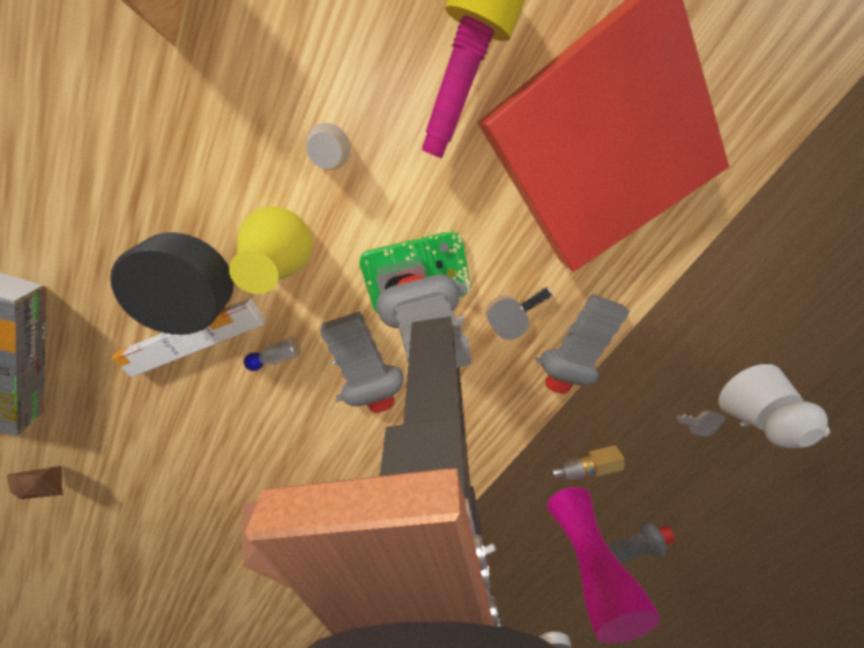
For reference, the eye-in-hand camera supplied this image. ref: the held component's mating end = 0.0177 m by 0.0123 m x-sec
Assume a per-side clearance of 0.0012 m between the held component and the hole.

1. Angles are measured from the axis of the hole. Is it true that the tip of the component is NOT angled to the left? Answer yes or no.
no
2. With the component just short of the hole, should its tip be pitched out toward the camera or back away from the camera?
Back away from the camera
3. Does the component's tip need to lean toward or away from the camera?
It needs to lean away from the camera.
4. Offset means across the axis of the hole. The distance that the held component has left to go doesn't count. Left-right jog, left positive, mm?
4.5 mm
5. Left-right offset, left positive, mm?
-4.5 mm
